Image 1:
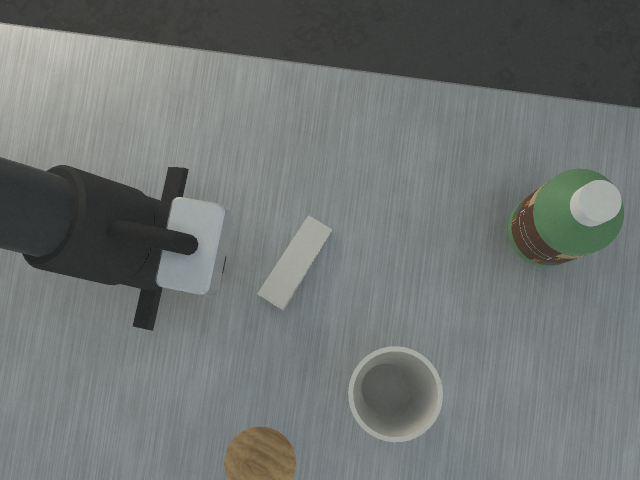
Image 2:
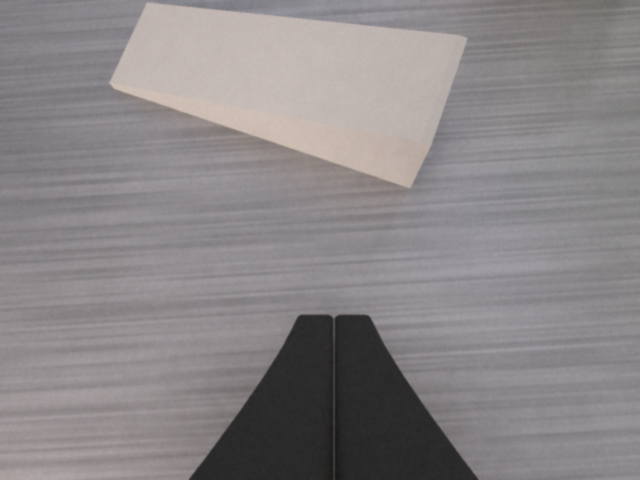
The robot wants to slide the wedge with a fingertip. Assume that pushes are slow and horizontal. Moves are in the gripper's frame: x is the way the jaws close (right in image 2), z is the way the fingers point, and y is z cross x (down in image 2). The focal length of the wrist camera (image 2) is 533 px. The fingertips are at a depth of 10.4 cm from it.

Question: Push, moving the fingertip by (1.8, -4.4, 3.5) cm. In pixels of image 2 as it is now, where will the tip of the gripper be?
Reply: (415, 63)

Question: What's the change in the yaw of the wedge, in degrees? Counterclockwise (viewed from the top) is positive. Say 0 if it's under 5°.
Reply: 34
